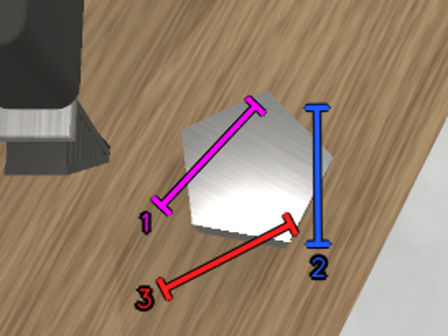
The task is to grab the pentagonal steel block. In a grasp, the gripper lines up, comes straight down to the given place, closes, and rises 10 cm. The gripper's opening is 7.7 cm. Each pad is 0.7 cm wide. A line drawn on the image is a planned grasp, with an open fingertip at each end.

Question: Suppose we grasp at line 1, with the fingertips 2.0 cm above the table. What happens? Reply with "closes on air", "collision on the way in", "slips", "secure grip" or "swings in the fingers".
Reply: collision on the way in
